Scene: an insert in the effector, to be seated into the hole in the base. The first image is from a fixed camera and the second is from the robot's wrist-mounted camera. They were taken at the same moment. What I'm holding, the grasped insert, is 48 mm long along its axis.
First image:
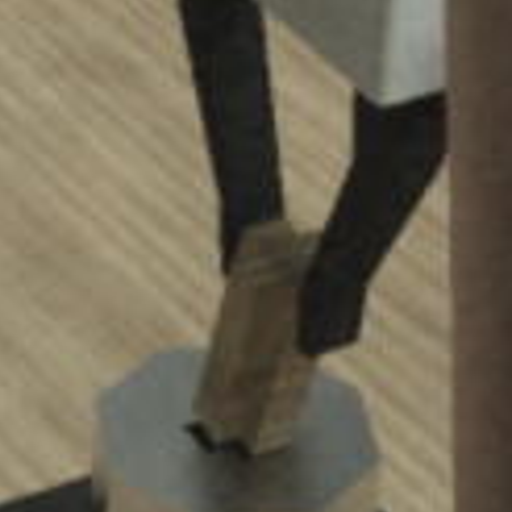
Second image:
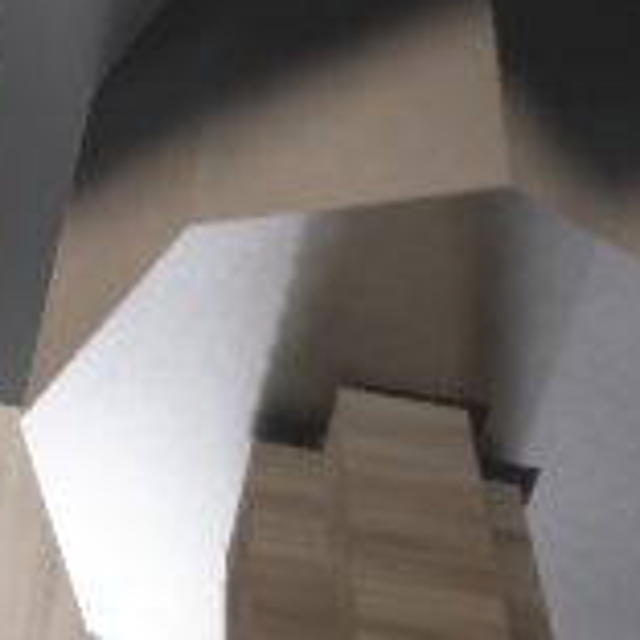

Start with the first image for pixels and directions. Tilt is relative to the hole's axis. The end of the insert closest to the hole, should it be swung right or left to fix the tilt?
It should be swung right.
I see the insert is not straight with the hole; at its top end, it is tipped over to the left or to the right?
It is tipped to the right.
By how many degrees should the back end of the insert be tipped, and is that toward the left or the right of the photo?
8°, toward the left.
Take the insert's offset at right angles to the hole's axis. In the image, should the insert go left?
Yes
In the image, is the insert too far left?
No
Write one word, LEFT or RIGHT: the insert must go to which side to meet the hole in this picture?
LEFT
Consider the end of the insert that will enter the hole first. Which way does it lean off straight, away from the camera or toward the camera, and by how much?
Away from the camera, 12°
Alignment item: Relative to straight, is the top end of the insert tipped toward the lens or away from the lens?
The top end is tipped 12° toward the lens.
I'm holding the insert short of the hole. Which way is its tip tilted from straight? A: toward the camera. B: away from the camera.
B
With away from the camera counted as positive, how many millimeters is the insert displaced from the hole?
0.9 mm
